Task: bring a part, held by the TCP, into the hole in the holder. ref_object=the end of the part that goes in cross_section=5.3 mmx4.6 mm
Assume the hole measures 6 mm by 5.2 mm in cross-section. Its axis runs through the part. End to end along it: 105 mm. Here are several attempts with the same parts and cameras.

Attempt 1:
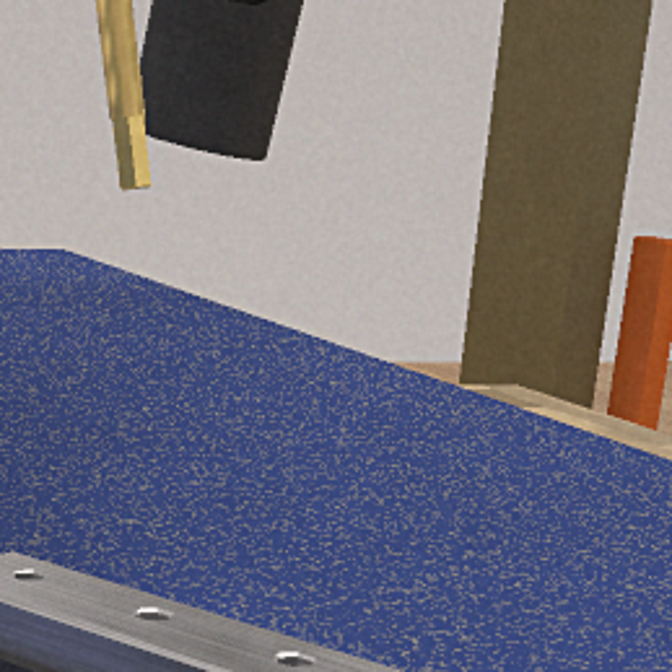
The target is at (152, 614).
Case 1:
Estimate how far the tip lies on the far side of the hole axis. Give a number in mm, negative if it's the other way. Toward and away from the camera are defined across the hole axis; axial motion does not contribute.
+9.9

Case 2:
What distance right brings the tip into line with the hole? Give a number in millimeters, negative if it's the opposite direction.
+5.7

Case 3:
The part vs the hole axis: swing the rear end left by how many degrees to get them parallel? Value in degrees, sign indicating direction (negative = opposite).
-10

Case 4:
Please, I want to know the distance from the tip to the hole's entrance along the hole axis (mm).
62.8 mm

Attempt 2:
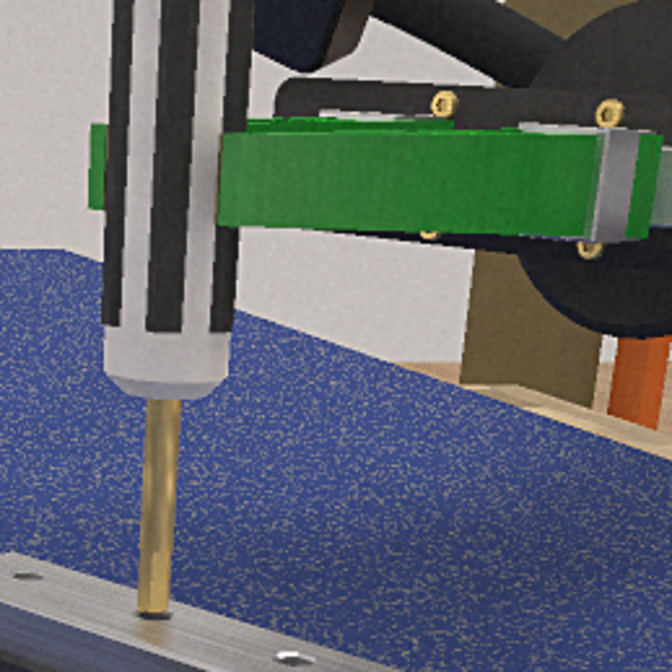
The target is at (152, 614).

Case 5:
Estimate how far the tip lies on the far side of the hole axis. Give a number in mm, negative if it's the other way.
0.0

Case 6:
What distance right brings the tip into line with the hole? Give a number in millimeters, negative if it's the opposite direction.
0.0

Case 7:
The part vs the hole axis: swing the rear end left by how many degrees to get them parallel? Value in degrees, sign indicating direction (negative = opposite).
0

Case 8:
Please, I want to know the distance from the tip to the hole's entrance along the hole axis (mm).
0.8 mm

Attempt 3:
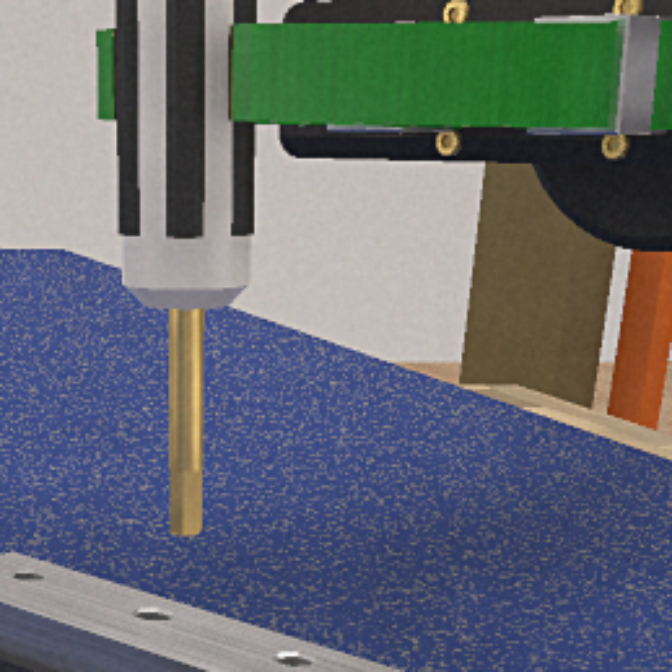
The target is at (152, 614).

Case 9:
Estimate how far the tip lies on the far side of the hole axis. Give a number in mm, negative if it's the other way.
-2.6

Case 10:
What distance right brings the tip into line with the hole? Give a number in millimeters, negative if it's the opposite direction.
-4.4

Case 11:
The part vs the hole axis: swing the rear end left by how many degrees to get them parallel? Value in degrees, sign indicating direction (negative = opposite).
-3

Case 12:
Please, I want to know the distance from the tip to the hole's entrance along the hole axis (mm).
14.1 mm

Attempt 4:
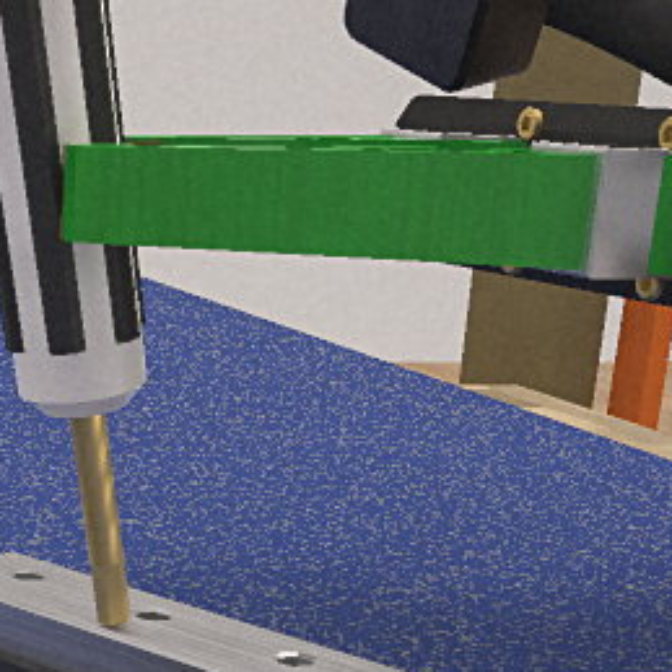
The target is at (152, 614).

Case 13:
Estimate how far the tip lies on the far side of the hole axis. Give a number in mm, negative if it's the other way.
-6.3

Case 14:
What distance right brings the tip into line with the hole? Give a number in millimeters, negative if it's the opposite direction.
+5.8

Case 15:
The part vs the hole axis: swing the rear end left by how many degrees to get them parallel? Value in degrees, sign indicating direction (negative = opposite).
-9

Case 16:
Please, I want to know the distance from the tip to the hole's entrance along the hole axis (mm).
0.6 mm

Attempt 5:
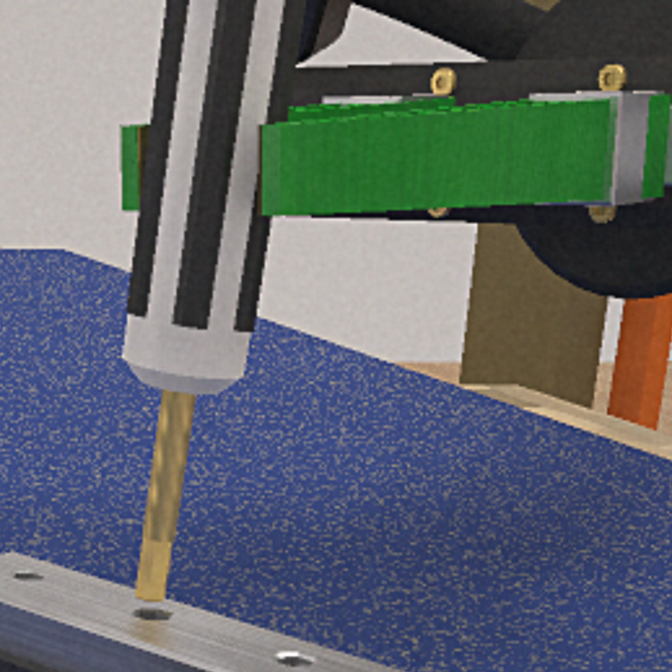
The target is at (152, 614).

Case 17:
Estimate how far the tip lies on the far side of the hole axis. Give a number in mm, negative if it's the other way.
+4.0

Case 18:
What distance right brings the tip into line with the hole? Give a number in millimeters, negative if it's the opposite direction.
+0.6

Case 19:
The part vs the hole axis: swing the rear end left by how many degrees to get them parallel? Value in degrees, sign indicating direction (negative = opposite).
+5

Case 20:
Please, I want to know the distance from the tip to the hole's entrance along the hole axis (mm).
1.5 mm

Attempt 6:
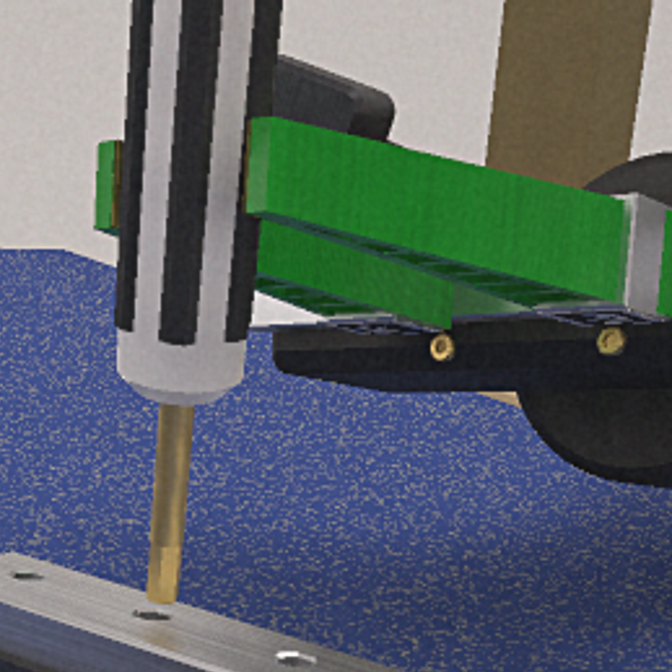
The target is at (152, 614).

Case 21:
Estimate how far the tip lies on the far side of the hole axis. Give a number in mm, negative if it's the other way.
+0.4

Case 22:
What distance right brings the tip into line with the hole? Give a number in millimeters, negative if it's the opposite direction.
-1.4

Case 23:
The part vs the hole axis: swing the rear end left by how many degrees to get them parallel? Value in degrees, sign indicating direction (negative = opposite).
+1

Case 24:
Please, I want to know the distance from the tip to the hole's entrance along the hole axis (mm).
2.5 mm

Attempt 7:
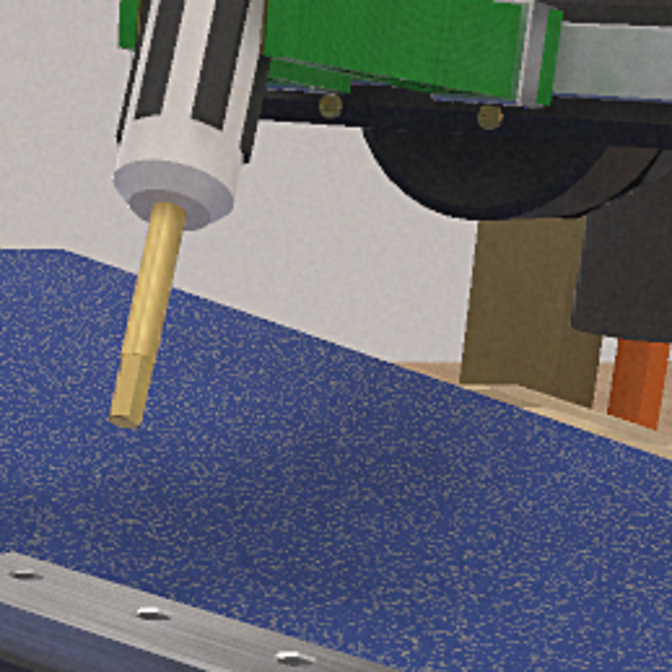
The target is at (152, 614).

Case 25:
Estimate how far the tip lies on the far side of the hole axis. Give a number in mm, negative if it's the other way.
-5.4

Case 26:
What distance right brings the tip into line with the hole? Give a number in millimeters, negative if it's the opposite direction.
+5.8

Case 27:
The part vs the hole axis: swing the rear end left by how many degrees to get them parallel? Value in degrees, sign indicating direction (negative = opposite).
+9

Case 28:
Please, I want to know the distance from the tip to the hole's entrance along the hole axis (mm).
30.8 mm

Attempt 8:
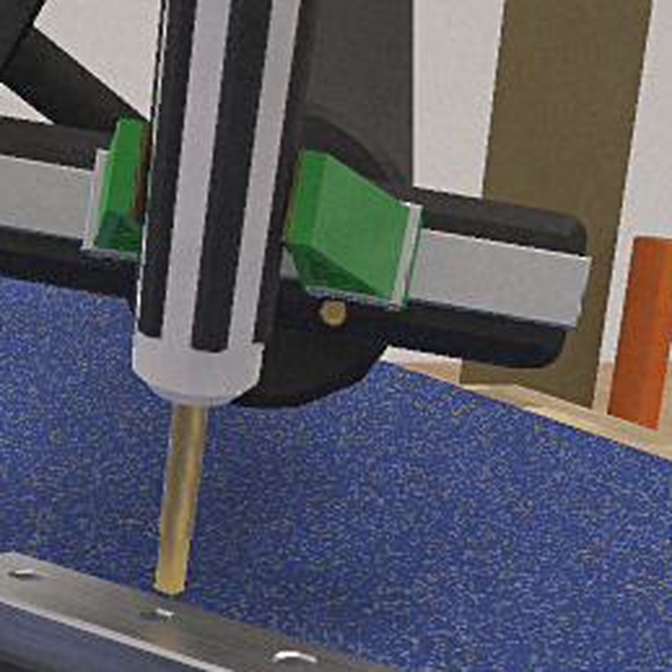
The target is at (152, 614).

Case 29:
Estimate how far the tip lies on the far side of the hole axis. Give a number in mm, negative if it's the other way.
+2.9

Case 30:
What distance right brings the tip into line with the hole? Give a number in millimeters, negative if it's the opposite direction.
-2.4

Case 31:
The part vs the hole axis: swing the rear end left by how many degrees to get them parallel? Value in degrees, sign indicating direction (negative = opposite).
+3

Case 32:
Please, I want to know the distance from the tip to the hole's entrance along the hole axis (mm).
3.8 mm
